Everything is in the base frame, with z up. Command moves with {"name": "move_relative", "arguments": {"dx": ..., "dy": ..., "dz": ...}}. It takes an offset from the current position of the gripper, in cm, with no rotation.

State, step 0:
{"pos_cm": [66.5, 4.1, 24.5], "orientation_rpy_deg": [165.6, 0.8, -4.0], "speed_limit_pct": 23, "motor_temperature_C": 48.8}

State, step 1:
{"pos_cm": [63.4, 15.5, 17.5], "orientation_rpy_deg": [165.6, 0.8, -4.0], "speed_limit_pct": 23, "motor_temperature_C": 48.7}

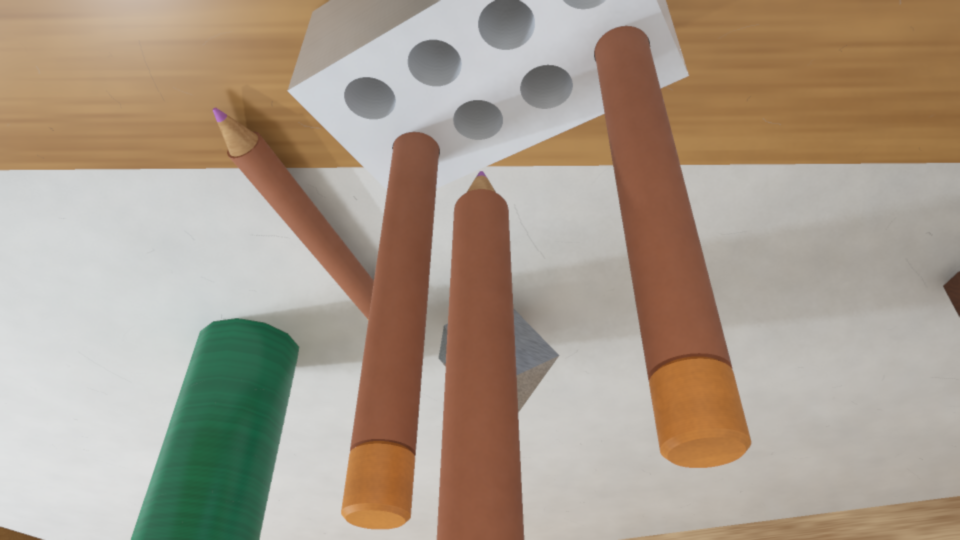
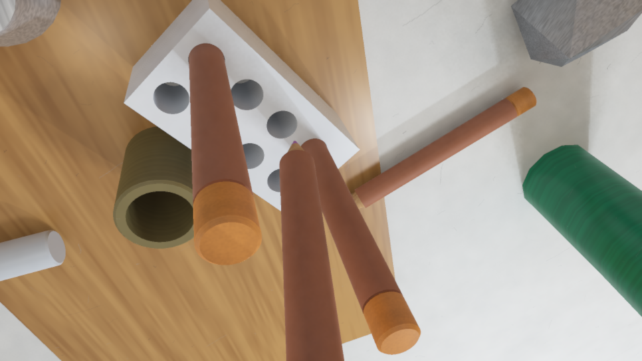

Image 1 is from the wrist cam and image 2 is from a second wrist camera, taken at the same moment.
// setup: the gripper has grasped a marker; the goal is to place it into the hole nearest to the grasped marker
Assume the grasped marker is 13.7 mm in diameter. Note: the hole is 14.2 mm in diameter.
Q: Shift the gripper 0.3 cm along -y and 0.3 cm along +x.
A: {"name": "move_relative", "arguments": {"dx": 0.3, "dy": -0.3, "dz": 0.0}}

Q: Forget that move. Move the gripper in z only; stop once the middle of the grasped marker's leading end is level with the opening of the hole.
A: {"name": "move_relative", "arguments": {"dx": 0.0, "dy": 0.0, "dz": -1.9}}

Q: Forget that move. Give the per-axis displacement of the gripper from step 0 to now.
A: [-3.1, 11.4, -7.0]
